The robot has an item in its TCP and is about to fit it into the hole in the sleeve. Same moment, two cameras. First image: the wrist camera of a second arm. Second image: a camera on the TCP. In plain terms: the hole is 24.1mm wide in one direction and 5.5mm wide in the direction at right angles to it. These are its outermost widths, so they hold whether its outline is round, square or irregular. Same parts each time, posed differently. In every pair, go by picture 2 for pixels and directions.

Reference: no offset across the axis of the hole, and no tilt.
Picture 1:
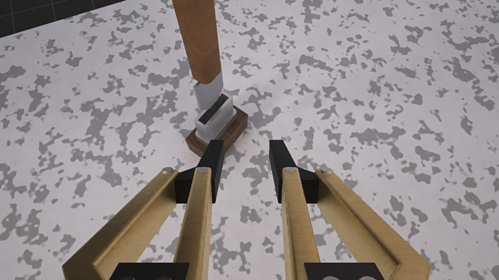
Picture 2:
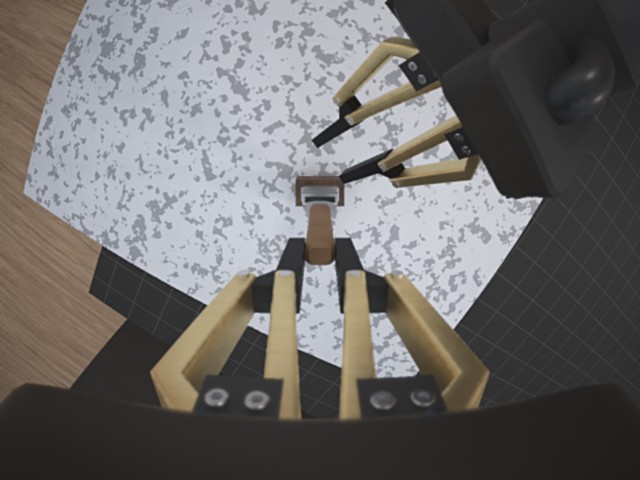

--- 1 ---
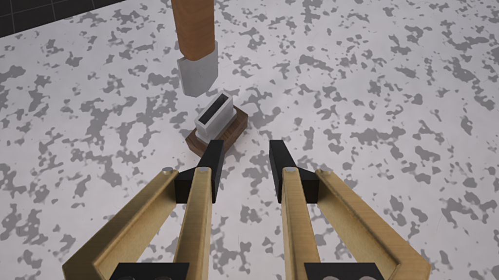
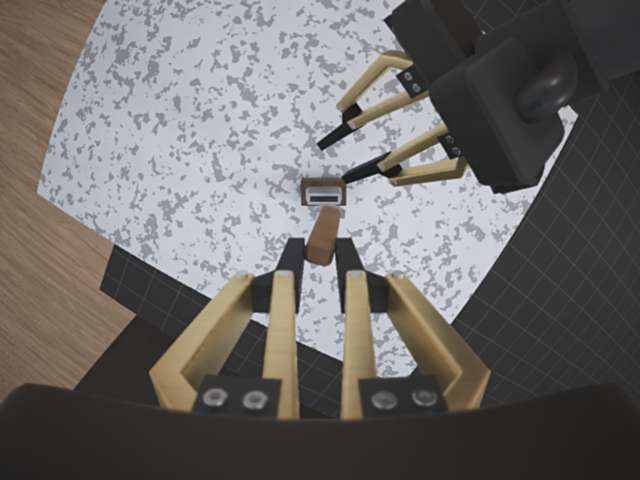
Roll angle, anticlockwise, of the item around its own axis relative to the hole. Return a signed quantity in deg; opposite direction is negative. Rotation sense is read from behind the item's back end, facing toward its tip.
-15
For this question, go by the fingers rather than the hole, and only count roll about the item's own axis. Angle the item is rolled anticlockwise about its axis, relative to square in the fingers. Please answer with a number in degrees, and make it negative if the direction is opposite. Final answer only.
-15
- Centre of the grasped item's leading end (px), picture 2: [333, 205]
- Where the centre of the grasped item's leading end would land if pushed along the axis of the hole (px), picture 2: [331, 198]
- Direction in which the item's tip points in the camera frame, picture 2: [0.09, -0.30, 0.95]

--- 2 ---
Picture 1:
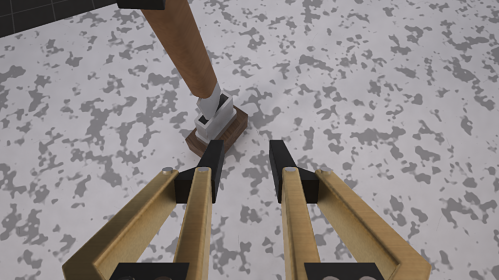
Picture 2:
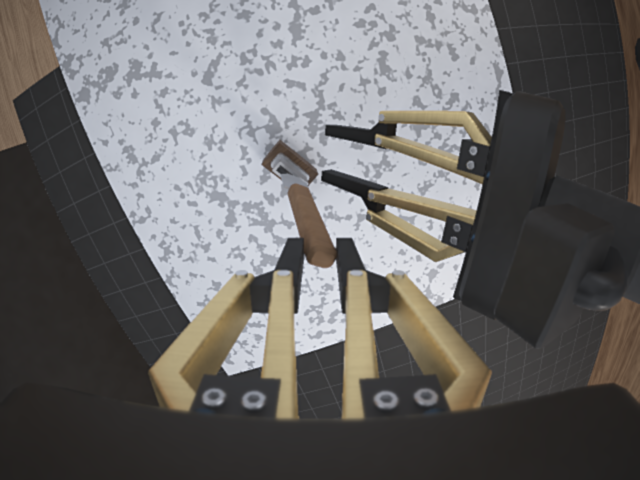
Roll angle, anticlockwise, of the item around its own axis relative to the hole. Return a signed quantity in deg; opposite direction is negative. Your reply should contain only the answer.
16
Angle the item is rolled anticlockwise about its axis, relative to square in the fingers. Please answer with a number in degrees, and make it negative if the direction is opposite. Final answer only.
-25
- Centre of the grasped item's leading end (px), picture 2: [292, 175]
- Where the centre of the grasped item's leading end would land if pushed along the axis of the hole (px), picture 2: [292, 175]
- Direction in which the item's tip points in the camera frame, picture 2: [-0.19, -0.50, 0.85]

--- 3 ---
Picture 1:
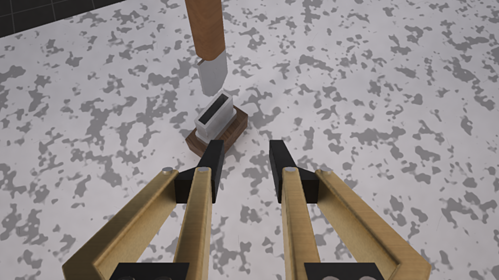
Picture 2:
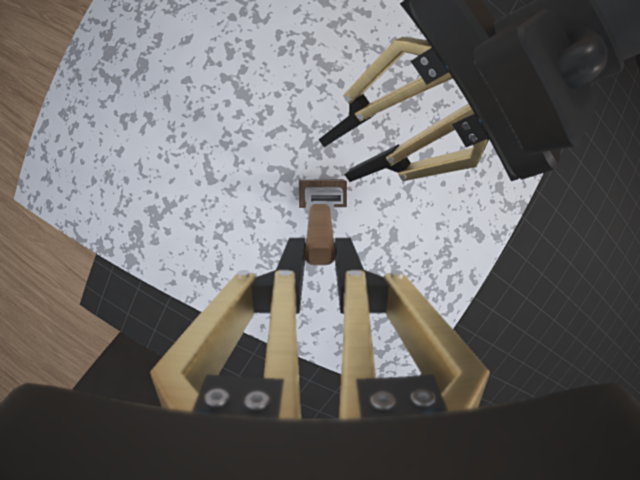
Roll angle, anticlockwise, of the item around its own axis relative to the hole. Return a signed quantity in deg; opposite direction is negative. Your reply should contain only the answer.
0
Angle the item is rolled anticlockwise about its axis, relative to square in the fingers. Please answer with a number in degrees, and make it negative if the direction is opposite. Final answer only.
0
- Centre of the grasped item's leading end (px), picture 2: [319, 201]
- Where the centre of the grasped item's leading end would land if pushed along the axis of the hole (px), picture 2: [318, 199]
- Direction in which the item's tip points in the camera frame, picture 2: [0.00, -0.32, 0.95]

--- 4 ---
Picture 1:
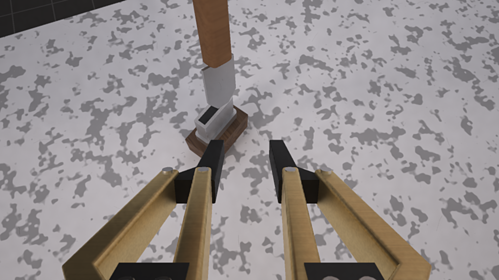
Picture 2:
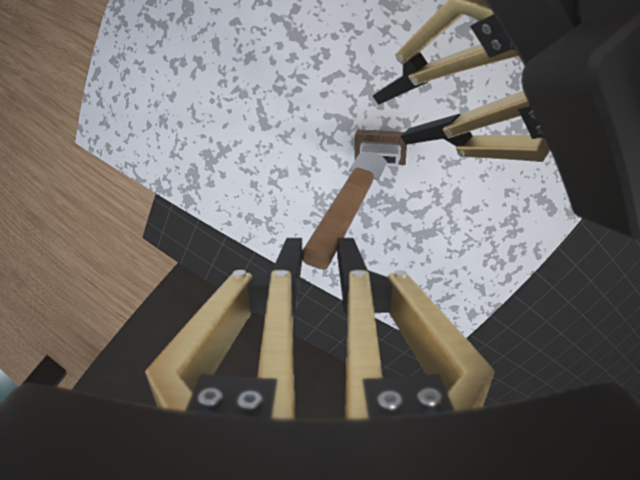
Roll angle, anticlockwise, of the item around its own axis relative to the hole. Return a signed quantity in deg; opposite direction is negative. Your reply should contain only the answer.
-11
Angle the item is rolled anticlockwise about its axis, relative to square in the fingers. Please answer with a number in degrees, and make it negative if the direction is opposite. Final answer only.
-7
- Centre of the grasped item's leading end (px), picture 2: [375, 153]
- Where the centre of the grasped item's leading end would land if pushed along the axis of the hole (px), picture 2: [376, 151]
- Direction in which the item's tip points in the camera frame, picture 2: [0.37, -0.62, 0.69]

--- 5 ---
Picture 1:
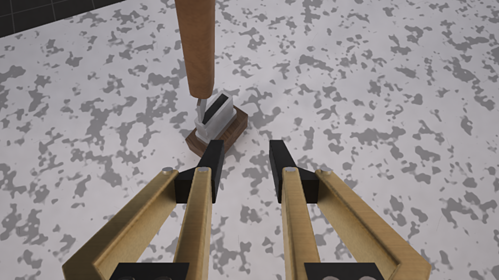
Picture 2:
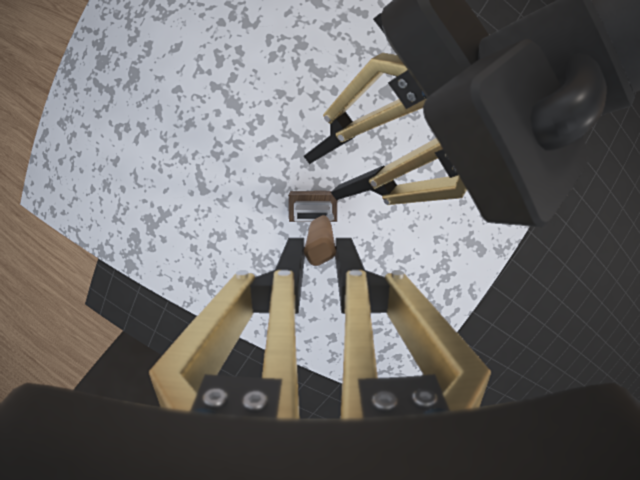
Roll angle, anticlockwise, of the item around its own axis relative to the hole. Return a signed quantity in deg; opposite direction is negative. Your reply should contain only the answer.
28
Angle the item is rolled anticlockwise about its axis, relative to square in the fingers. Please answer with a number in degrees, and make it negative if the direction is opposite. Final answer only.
28
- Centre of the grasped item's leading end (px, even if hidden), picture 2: [321, 218]
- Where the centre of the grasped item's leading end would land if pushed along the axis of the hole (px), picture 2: [321, 218]
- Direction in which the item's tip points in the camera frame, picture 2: [0.01, -0.20, 0.98]
